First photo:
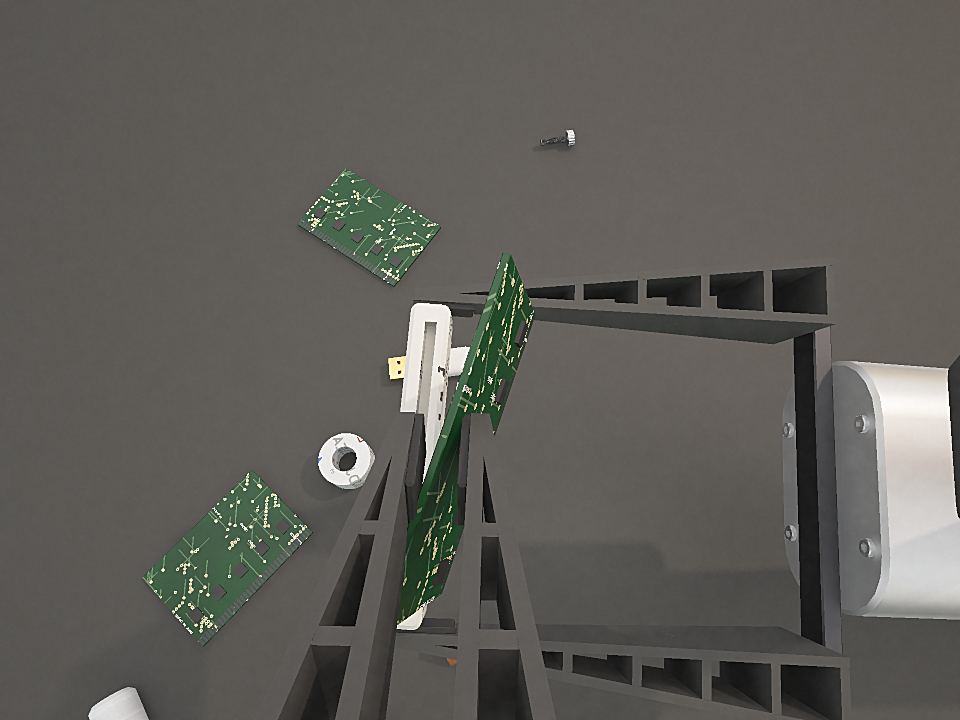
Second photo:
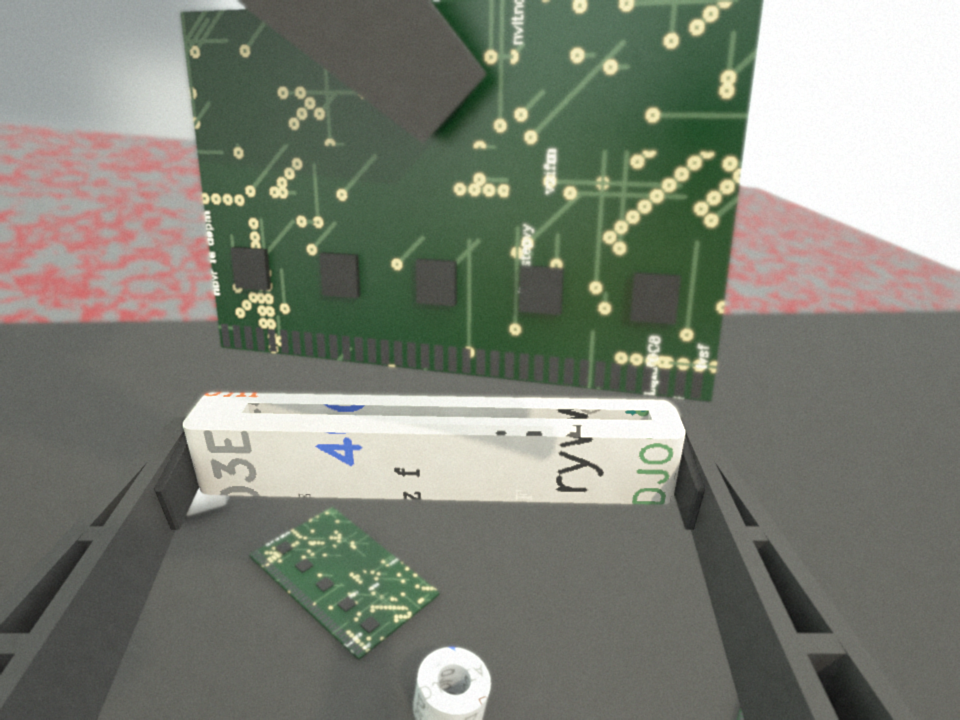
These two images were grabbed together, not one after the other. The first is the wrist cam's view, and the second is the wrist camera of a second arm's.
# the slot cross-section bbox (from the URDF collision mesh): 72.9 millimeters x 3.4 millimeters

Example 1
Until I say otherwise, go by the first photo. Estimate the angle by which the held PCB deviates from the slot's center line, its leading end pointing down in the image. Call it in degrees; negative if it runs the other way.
1

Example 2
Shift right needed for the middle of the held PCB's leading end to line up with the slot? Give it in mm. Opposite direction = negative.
-18.9

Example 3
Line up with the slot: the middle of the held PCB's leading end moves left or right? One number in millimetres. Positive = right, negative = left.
-18.9

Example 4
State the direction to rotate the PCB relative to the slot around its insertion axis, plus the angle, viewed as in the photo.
counterclockwise, 14°

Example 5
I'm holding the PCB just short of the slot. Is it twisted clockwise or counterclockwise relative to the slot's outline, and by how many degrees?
Clockwise, 14 degrees.

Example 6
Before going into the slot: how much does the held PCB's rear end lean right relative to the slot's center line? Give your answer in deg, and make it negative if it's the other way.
-10

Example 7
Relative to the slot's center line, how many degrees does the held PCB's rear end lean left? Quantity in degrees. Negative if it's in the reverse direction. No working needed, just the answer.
10

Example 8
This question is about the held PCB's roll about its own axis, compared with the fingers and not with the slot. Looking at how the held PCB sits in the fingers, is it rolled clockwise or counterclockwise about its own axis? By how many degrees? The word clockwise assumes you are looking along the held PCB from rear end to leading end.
18° clockwise

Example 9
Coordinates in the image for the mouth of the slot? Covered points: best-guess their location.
(418, 451)

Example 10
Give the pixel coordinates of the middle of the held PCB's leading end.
(487, 449)

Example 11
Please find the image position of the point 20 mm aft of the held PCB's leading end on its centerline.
(471, 445)

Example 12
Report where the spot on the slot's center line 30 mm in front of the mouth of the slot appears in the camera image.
(405, 447)

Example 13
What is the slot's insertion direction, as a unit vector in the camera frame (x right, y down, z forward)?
[0.01, 0.18, 0.98]

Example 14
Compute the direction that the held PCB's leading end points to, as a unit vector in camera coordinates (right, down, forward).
[0.18, 0.19, 0.97]

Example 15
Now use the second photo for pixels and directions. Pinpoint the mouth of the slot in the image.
(446, 411)

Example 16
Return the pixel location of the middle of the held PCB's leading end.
(443, 371)

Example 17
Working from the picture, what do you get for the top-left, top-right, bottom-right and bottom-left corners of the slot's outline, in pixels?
(247, 402), (649, 410), (653, 420), (241, 413)

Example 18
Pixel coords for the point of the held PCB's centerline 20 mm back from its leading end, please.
(442, 226)

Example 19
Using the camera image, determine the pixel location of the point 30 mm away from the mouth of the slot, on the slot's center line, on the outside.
(441, 252)

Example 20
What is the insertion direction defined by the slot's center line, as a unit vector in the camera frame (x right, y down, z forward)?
[0.00, 0.88, 0.48]

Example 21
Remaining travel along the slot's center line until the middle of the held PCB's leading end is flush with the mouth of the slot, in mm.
19.4 mm

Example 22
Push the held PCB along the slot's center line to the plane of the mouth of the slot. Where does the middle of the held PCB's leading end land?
(446, 480)

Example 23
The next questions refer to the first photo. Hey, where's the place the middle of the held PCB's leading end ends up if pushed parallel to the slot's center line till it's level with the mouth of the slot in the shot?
(487, 451)

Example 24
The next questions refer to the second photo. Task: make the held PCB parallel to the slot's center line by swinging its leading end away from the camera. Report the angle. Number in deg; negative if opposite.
10

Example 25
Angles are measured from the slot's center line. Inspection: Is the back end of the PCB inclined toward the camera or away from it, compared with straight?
The back end is inclined 10° away from the camera.
